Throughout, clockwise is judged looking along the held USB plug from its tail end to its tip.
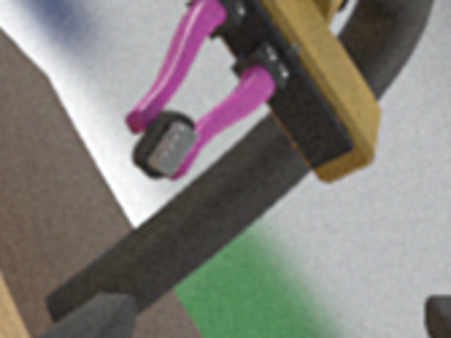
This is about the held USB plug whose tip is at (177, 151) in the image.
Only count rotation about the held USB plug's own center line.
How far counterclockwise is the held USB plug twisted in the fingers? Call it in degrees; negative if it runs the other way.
-18

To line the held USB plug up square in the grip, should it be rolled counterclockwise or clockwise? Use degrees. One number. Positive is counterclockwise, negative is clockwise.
18
